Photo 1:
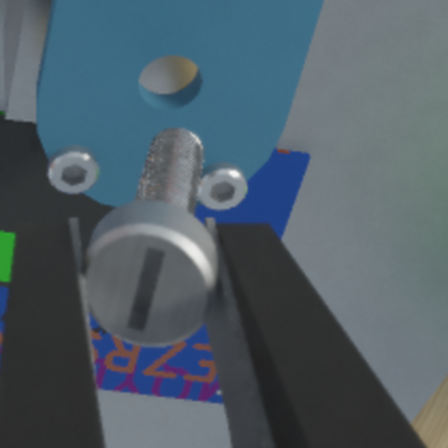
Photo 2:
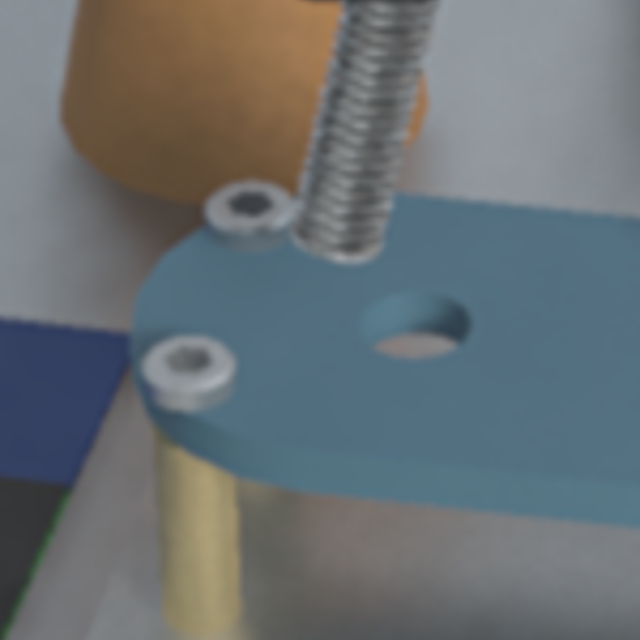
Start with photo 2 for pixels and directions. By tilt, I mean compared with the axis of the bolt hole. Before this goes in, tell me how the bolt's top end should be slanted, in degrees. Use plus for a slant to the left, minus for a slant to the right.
+13.9°
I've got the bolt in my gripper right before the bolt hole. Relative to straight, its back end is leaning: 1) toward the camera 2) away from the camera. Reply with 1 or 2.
2
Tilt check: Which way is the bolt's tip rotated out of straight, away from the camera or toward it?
The tip is rotated 13.0° toward the camera.
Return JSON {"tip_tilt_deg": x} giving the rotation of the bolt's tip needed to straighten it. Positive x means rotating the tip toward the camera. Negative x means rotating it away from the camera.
{"tip_tilt_deg": -13.0}
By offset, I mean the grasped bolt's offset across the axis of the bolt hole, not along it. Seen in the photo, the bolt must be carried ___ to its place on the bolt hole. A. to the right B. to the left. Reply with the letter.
A
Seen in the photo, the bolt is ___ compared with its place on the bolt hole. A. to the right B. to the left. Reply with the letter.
B
